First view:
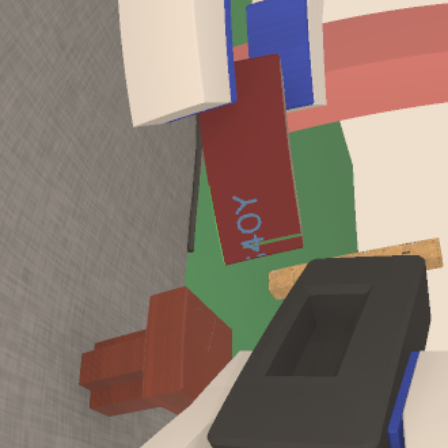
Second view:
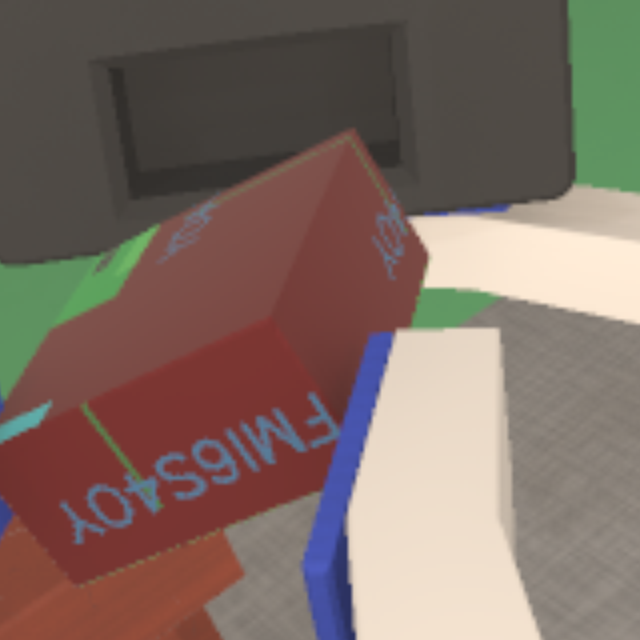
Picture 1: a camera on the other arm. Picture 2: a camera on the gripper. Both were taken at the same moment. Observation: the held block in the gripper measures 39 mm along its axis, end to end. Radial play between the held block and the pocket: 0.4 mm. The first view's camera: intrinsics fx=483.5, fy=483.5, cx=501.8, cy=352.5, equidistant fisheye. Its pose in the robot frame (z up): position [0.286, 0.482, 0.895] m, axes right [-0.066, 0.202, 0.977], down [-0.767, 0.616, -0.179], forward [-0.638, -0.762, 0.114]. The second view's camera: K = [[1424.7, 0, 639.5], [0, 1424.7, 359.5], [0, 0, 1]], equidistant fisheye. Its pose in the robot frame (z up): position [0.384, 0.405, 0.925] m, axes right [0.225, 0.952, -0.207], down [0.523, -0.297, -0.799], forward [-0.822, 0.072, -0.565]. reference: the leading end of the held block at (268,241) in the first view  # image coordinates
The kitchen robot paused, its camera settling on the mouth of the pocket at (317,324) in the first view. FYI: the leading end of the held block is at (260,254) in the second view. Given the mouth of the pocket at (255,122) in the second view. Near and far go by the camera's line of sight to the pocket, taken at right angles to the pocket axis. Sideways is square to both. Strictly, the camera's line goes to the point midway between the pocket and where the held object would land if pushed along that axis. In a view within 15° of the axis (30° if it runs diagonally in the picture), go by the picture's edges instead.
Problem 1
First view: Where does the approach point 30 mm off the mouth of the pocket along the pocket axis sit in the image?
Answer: (290,213)

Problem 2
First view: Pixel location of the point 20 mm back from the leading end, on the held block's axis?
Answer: (253,155)

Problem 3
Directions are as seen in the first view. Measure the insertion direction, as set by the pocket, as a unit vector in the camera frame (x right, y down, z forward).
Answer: [0.00, 0.78, 0.63]

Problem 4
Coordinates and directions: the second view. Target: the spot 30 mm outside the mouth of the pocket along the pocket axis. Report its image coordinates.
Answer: (245,215)

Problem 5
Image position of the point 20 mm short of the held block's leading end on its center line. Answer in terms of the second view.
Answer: (214,351)

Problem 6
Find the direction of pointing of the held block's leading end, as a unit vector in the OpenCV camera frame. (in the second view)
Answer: [0.00, -0.53, 0.85]

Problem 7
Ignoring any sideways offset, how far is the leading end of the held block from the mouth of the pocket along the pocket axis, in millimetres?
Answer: 23.8 mm

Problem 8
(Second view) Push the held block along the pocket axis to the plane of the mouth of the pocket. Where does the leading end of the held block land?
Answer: (266,176)

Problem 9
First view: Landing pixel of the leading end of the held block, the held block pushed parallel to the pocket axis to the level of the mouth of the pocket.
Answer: (291,325)

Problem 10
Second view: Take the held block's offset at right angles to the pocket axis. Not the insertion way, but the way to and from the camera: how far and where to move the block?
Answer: 6.8 mm closer to the camera

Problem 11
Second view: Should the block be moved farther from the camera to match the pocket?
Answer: No

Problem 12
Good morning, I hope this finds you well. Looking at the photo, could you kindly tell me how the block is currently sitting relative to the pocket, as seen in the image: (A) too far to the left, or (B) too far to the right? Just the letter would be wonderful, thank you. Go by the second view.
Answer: B

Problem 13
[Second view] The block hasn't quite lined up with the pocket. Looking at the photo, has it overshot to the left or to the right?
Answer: It has overshot to the right.

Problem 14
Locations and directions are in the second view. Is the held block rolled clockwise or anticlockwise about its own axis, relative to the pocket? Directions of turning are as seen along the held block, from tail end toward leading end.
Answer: anticlockwise

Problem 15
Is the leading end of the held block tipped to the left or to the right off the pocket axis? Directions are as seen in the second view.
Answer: right

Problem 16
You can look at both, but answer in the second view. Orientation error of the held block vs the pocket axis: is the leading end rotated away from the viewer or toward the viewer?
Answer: toward

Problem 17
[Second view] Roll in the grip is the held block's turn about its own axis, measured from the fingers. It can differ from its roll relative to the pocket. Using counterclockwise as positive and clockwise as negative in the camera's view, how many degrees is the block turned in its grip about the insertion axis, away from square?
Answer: +24°

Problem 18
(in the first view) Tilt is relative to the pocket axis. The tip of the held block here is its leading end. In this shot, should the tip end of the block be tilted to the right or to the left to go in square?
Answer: It should be tilted to the right.

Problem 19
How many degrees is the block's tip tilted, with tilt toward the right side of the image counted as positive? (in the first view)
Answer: -3°
